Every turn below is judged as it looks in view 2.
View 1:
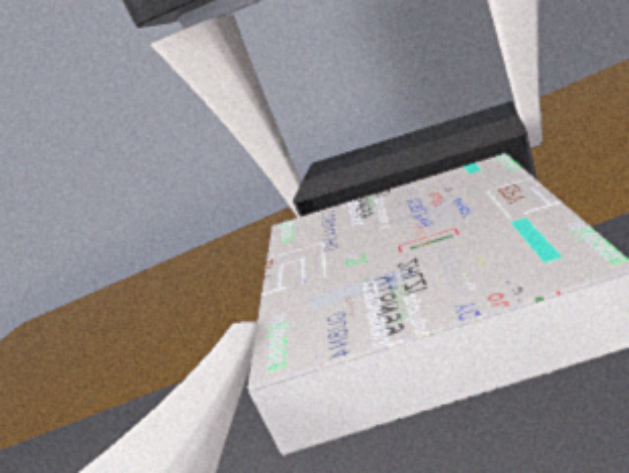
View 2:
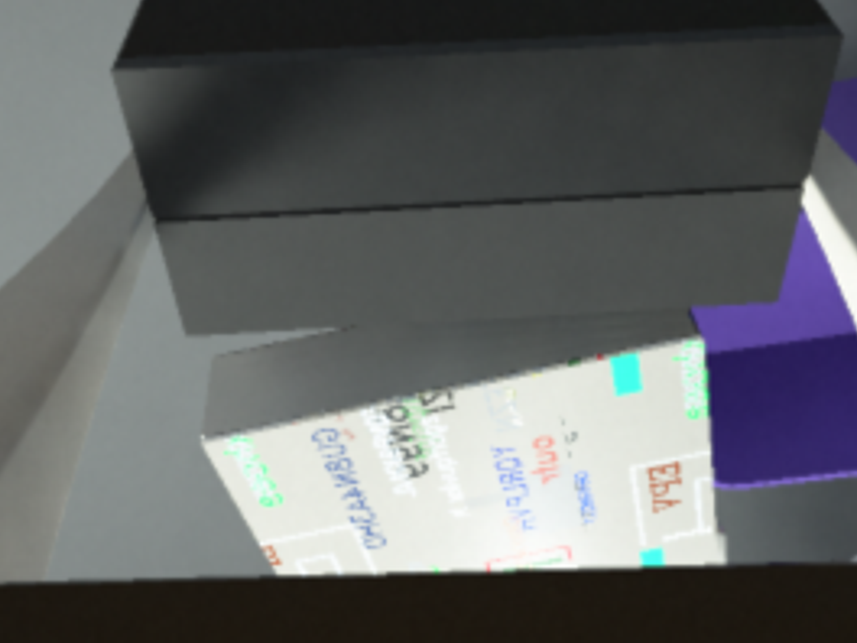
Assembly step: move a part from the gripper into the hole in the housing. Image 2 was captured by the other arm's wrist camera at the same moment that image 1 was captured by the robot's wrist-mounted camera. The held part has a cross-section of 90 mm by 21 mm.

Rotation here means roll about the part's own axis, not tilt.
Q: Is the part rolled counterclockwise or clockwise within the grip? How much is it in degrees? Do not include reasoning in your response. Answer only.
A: Clockwise, 13 degrees
